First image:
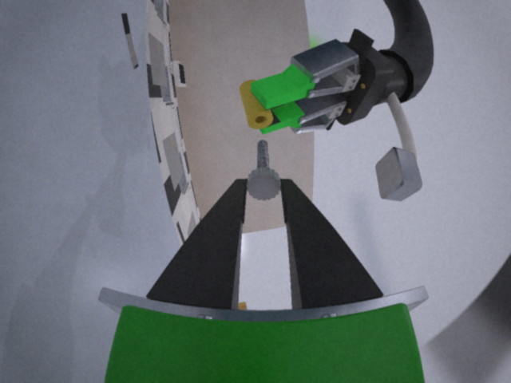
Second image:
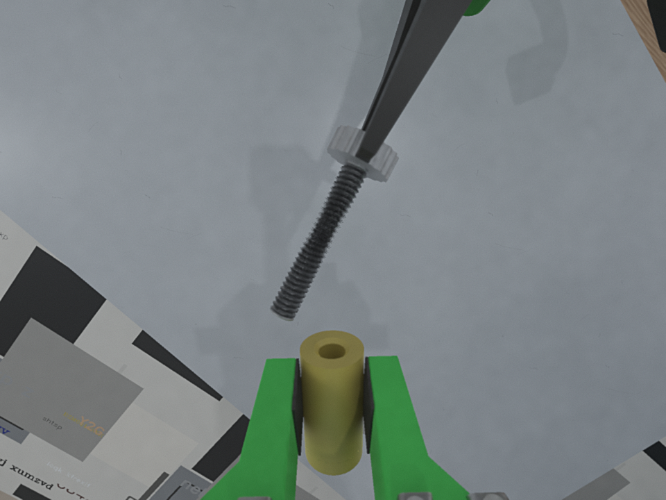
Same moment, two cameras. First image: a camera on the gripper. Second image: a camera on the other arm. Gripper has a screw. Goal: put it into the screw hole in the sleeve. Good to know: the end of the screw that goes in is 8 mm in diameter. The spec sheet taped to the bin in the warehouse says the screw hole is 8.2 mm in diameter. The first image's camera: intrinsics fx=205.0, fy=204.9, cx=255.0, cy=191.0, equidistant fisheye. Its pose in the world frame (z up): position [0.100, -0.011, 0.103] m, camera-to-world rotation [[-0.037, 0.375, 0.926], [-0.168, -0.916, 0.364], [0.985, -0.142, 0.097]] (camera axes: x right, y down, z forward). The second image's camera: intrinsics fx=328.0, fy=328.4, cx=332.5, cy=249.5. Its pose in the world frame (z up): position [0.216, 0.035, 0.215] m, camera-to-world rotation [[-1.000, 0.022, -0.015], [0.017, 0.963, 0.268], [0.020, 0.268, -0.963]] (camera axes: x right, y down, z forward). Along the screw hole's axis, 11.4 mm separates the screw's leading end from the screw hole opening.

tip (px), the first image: (262, 144)
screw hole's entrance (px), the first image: (260, 120)
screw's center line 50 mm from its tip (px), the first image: (263, 183)
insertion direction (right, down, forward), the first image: [-0.21, -0.91, 0.36]
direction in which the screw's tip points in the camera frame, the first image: [0.02, -0.64, 0.77]
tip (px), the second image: (281, 314)
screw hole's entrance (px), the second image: (331, 347)
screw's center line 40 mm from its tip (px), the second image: (344, 190)
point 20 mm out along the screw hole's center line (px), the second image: (330, 286)
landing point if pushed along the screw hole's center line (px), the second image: (283, 348)
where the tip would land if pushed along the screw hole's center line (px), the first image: (259, 132)
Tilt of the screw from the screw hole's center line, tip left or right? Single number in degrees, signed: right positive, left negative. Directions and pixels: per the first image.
+6
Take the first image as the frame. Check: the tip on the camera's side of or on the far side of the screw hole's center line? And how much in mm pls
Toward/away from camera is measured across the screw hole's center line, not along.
far side, 13.9 mm
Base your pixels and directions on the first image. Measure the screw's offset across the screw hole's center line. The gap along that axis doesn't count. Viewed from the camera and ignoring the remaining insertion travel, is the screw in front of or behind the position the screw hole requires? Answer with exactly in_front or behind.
behind
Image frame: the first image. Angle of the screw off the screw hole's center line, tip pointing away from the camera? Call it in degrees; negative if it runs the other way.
+31
